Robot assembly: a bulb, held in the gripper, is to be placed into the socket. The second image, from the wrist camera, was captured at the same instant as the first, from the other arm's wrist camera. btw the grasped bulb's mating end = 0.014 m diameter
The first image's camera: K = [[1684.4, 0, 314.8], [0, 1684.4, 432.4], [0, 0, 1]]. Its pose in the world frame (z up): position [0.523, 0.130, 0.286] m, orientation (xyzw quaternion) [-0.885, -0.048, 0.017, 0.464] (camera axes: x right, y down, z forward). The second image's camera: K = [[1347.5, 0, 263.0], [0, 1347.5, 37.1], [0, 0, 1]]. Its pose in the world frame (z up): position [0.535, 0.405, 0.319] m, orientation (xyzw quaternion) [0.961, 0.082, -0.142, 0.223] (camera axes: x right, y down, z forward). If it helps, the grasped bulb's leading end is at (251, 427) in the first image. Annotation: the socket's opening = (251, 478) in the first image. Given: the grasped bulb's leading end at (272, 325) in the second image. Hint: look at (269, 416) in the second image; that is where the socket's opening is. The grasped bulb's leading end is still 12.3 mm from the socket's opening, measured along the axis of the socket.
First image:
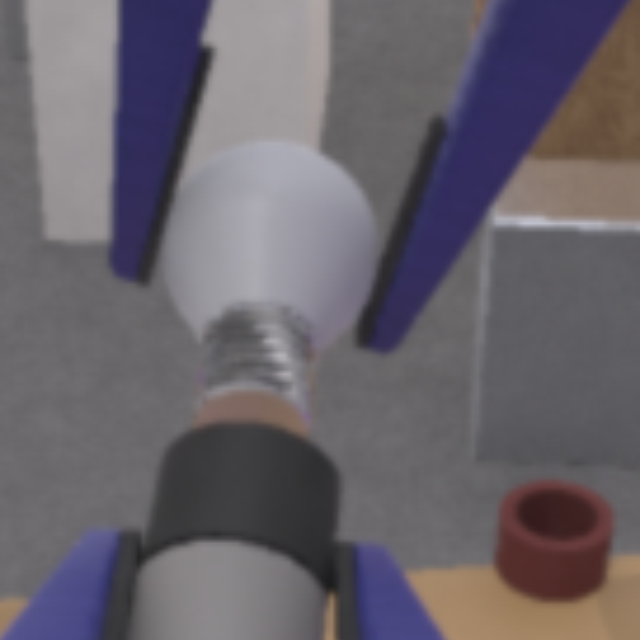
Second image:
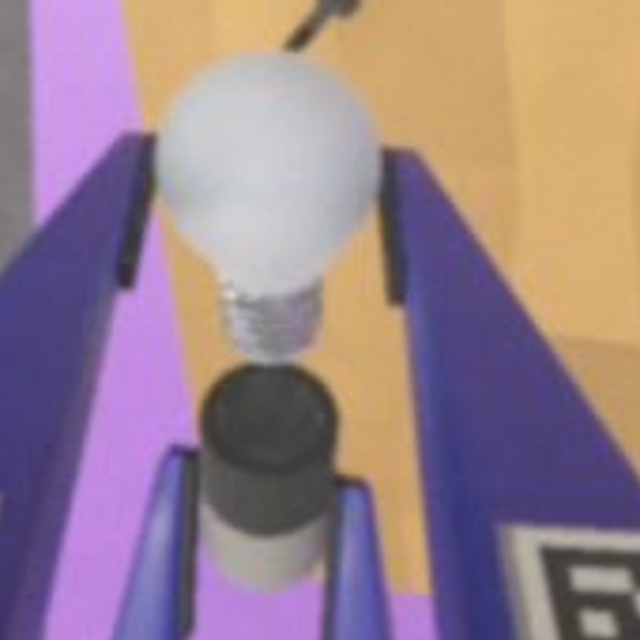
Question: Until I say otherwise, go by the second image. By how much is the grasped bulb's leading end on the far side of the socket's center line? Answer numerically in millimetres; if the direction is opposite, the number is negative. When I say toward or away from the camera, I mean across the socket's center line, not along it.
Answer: 6.1

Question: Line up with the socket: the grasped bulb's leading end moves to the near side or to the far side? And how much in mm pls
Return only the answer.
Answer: 6.1 mm to the near side

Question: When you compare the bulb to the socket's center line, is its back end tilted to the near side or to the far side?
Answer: Far side

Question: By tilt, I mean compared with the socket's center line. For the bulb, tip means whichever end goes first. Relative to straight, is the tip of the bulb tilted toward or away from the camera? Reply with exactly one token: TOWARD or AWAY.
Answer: TOWARD

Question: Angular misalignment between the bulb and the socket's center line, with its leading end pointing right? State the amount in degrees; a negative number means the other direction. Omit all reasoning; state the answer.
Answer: 2

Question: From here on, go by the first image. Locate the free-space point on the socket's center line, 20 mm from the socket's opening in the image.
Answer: (272, 345)

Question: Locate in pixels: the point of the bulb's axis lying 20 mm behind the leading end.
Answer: (264, 308)

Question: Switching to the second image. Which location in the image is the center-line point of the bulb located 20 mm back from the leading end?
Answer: (269, 222)

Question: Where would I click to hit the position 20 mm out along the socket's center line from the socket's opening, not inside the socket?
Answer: (272, 327)

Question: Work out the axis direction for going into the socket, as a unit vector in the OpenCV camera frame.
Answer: [-0.01, 0.76, 0.65]

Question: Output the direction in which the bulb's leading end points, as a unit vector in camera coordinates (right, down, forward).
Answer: [0.02, 0.79, 0.62]

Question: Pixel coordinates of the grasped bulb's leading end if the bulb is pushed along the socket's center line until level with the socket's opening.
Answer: (270, 379)

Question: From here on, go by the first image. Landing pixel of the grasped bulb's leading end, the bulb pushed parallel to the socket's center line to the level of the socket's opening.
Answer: (237, 511)
